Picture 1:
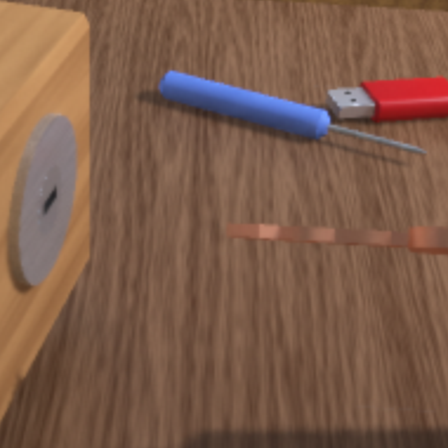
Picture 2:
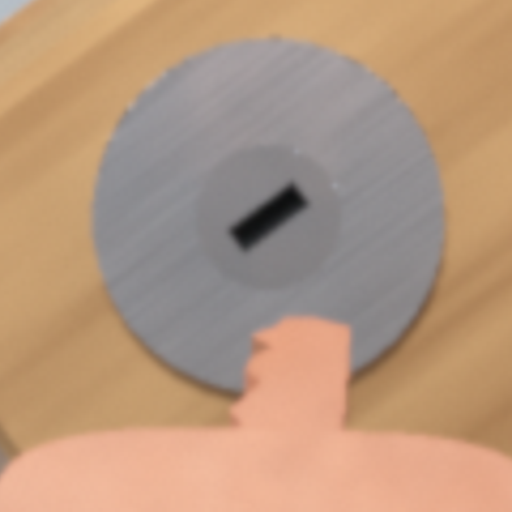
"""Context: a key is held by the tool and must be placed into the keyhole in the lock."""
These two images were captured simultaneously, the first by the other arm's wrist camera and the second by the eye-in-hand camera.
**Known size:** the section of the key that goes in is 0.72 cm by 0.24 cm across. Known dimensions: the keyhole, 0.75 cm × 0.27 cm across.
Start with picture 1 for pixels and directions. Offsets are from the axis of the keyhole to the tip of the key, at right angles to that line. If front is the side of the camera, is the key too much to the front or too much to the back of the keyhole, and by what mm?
Too much to the back, 1.7 mm.
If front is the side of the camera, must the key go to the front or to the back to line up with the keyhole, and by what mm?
To the front, 1.7 mm.
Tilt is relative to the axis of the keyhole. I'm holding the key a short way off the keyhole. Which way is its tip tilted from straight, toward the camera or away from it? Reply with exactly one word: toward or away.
away
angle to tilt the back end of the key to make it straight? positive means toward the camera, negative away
-4°
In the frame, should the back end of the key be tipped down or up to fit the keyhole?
down
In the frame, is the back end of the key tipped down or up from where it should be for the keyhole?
up
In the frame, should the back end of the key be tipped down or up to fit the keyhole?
down
